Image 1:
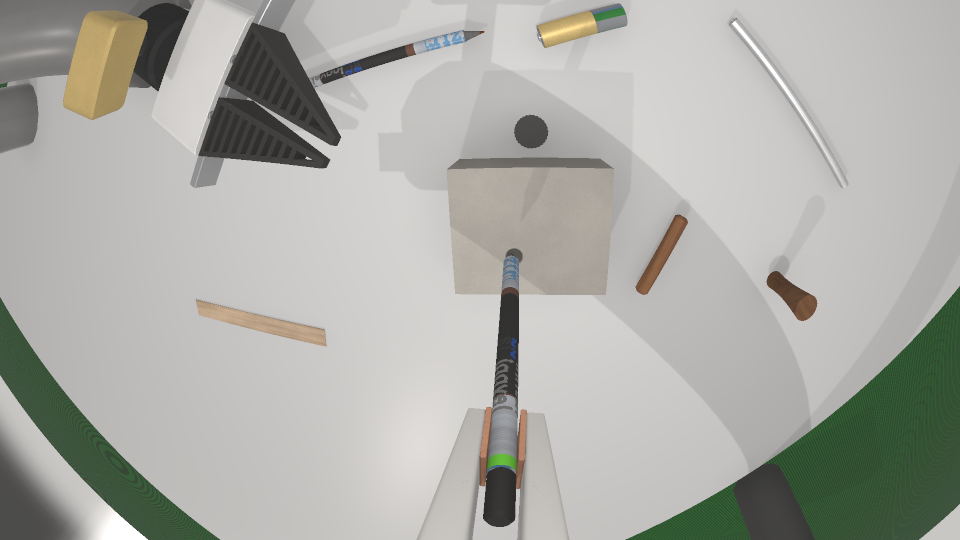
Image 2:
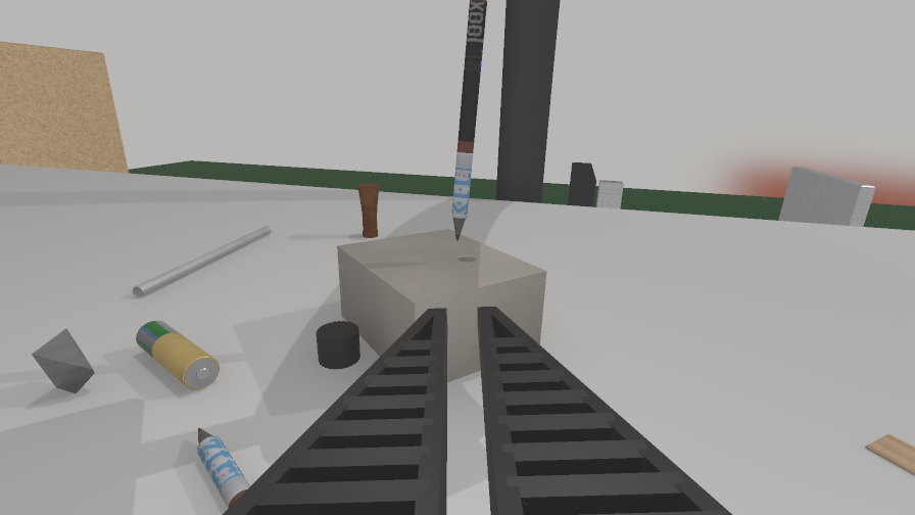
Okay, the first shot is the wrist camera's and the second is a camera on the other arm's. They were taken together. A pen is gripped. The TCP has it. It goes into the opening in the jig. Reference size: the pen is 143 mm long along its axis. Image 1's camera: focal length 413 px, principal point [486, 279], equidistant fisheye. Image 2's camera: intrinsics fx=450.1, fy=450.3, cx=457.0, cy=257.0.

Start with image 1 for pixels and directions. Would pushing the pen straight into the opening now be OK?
No. Swing the pen's tail end 5° towards the camera, pivoting on its leading end. Move the pen 1.6 mm right and 6.2 mm away from the camera. Then push it straight in.
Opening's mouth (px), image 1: [514, 256]
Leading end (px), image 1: [511, 252]
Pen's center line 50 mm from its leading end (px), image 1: [509, 305]
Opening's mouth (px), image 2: [466, 258]
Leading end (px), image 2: [457, 240]
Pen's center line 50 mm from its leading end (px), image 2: [466, 133]
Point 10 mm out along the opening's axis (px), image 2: [466, 239]
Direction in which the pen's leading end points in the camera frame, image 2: [-0.09, 0.96, 0.26]
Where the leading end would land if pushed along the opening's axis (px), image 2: [456, 261]
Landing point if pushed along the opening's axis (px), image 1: [512, 245]

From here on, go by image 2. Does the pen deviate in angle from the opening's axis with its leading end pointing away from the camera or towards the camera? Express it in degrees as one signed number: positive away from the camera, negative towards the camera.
-4

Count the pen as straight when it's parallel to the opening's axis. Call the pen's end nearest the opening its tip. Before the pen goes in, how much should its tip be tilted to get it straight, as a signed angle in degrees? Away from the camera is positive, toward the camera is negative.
+4°
